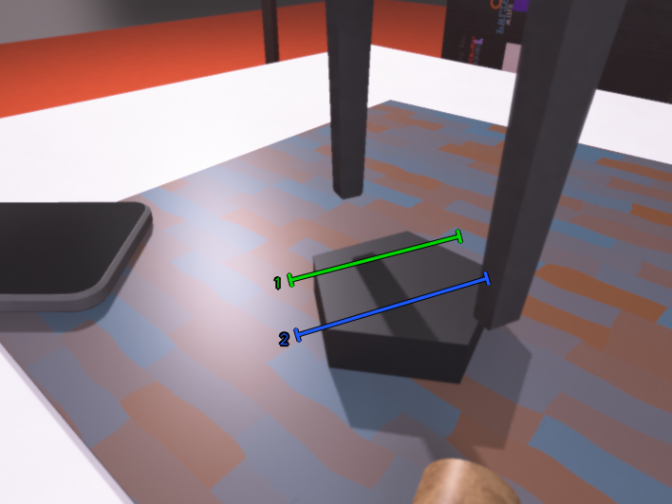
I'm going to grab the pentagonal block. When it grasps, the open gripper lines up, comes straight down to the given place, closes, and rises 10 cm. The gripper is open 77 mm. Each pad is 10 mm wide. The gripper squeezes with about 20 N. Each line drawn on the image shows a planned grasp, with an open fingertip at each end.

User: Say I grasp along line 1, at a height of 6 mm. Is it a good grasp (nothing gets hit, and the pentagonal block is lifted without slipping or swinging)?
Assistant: No
